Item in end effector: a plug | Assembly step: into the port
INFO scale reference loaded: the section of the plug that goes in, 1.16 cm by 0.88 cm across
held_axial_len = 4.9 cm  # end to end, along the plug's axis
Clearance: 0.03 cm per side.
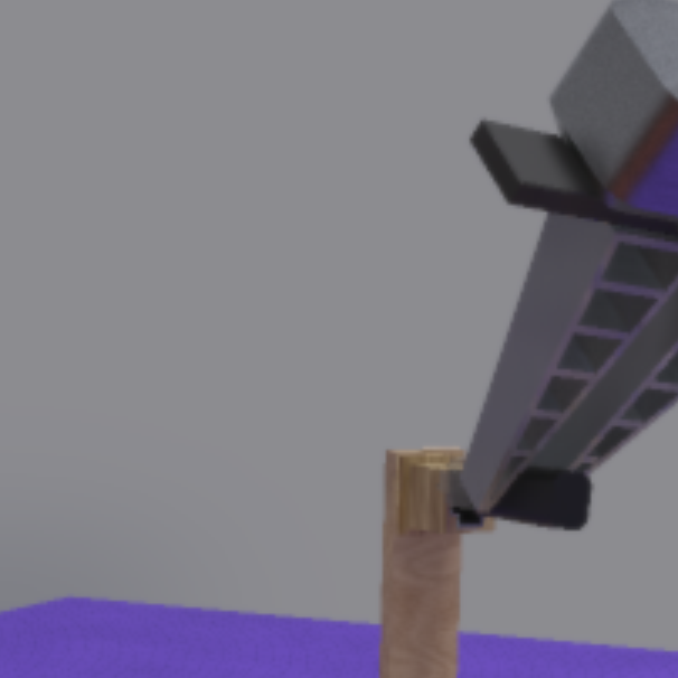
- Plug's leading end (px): (457, 482)
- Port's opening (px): (471, 501)
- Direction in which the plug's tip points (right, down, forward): [-0.52, -0.15, 0.84]
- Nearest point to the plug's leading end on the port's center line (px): (473, 501)
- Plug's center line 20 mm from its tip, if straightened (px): (508, 489)
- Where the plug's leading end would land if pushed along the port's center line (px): (455, 481)

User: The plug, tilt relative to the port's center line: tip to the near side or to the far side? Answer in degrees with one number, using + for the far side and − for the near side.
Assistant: 5

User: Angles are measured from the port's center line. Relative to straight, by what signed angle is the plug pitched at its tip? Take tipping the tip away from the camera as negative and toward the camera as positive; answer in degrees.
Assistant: -5°

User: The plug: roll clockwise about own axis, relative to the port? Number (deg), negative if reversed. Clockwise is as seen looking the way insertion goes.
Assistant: 6

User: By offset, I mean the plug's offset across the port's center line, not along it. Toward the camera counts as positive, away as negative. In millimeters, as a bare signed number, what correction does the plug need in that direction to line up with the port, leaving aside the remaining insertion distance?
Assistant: -6
